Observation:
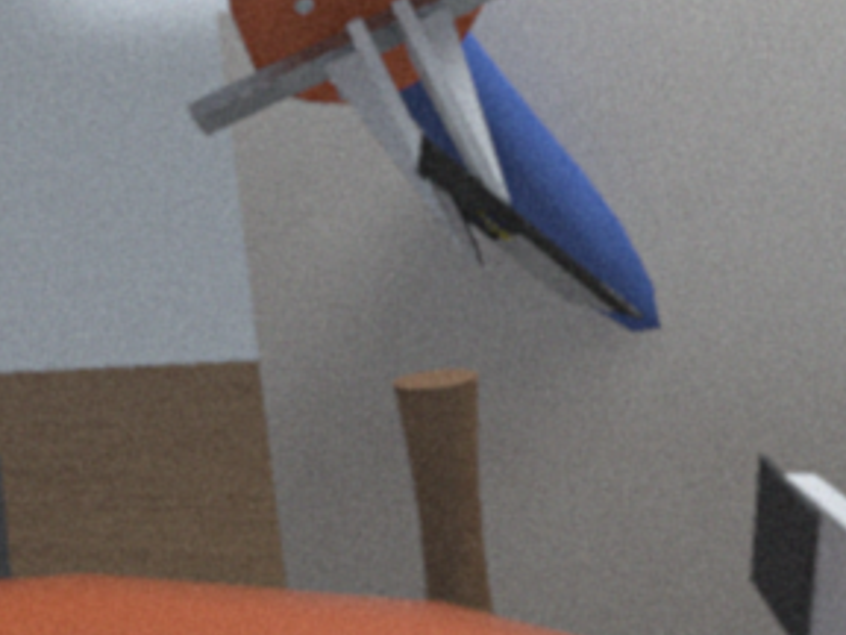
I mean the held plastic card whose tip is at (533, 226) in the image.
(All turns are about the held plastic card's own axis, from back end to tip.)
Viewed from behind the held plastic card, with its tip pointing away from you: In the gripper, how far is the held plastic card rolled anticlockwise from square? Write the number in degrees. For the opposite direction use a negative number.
-25.3
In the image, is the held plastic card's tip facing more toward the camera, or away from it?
Toward
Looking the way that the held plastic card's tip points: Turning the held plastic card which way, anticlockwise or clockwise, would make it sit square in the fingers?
Anticlockwise
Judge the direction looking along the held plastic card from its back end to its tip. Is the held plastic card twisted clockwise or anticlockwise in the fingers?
Clockwise
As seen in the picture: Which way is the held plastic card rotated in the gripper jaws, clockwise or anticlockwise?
Anticlockwise
